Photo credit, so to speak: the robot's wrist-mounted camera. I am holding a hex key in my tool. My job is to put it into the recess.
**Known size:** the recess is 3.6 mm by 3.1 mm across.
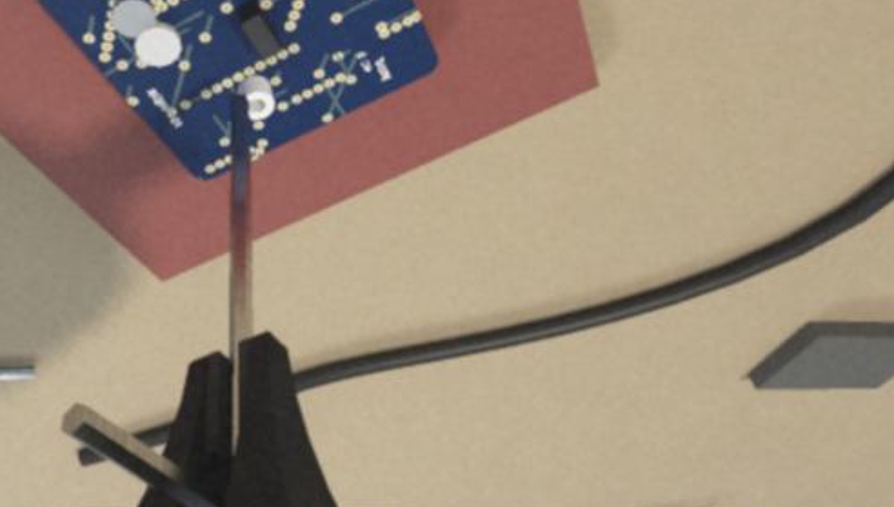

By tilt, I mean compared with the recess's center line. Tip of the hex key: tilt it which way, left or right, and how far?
6° to the left
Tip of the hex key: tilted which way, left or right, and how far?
6° to the right
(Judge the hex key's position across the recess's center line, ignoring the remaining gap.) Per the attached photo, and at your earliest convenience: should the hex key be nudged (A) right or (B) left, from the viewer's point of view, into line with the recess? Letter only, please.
A
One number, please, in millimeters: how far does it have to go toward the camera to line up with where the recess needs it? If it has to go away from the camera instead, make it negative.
-7.4 mm
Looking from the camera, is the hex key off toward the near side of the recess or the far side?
Near side
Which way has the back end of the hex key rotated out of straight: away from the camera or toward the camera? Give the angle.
Toward the camera, 4°
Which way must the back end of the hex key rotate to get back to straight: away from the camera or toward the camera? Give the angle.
Away from the camera, 4°
